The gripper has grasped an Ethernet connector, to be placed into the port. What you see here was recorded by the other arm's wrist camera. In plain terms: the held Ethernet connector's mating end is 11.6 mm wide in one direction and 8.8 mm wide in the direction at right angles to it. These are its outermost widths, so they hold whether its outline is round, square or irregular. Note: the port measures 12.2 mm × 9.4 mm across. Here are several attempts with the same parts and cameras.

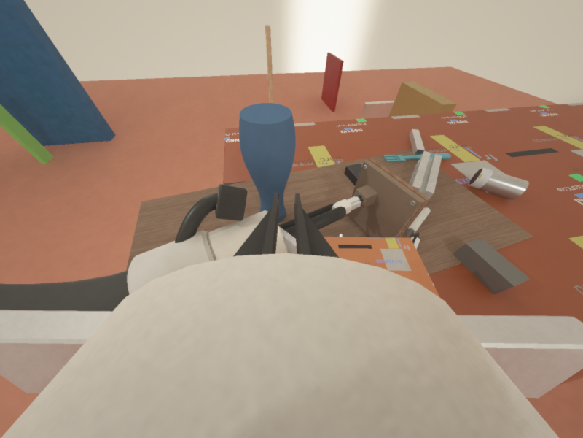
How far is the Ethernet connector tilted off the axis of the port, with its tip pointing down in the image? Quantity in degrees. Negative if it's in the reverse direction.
-1
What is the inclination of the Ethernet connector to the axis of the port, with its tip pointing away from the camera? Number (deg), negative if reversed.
-2
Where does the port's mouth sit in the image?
(359, 198)

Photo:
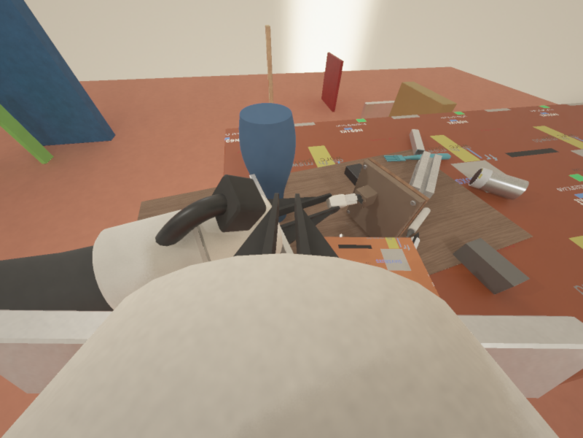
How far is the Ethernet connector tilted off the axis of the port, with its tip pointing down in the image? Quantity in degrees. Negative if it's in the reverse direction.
11
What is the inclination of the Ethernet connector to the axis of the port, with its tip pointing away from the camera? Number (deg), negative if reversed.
-4
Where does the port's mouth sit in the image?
(359, 198)

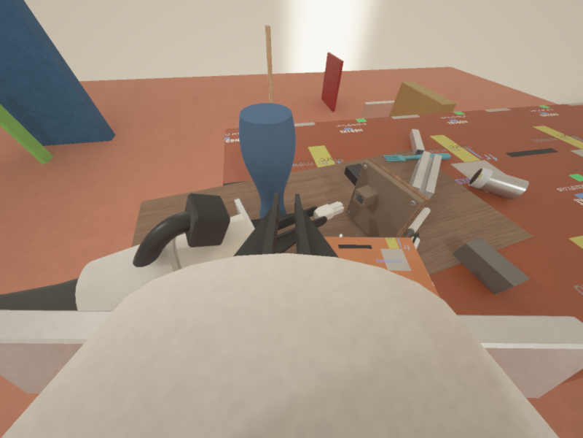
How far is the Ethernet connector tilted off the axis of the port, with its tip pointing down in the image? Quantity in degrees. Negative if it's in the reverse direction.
0
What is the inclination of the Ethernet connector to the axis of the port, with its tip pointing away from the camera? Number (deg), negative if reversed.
0
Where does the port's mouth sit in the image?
(359, 198)

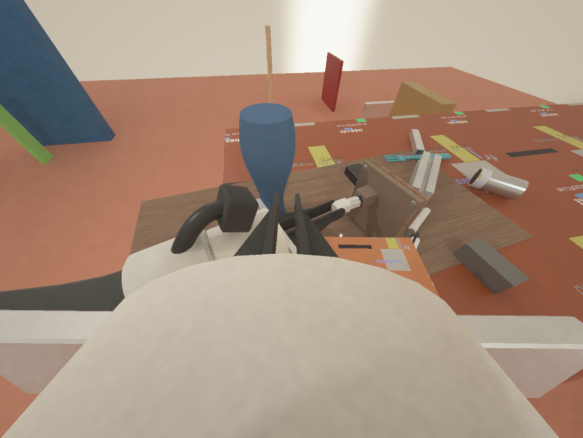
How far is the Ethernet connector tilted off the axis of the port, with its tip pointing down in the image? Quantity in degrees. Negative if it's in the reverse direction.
3
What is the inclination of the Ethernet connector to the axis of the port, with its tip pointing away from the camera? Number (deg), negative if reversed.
1
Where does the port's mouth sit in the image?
(359, 198)

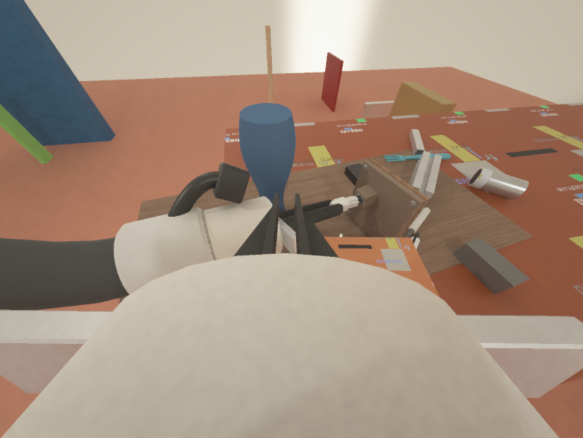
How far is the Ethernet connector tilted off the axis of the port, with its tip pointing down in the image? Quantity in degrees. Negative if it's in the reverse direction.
5
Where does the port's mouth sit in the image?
(359, 198)

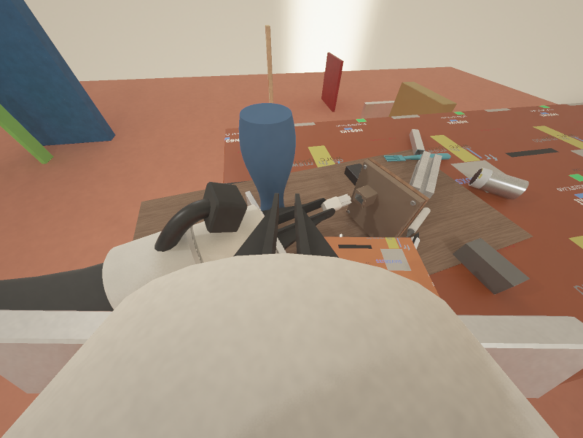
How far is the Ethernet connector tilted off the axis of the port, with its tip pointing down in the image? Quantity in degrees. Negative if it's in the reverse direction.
2
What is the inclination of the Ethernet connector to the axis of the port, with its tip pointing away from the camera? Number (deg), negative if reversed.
-2
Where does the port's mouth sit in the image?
(359, 198)

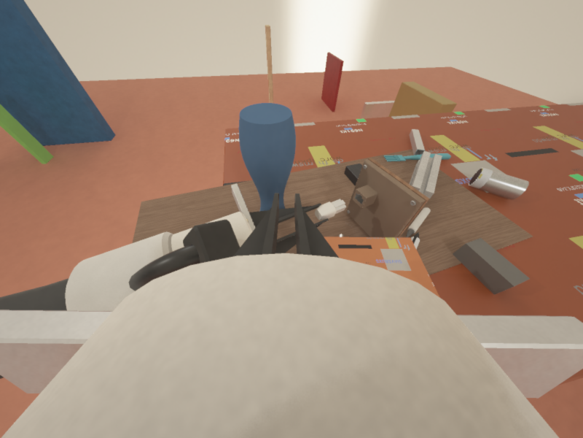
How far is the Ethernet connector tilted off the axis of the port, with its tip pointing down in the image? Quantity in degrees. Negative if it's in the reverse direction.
-1
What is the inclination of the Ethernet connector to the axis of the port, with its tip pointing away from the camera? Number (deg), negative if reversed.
2
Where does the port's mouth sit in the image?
(359, 198)

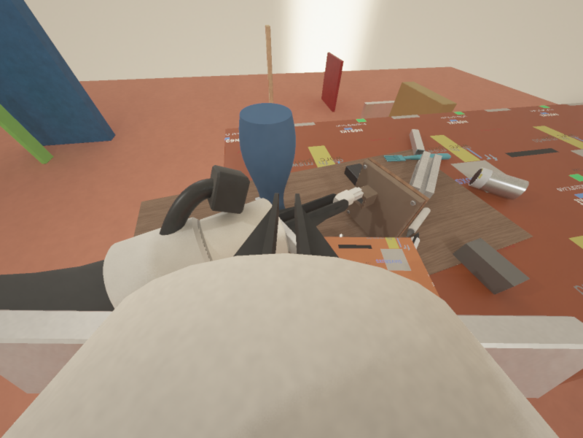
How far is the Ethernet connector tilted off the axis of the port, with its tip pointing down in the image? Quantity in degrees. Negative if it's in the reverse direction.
-3
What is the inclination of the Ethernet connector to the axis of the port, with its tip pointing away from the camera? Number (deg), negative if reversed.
3
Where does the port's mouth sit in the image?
(359, 198)
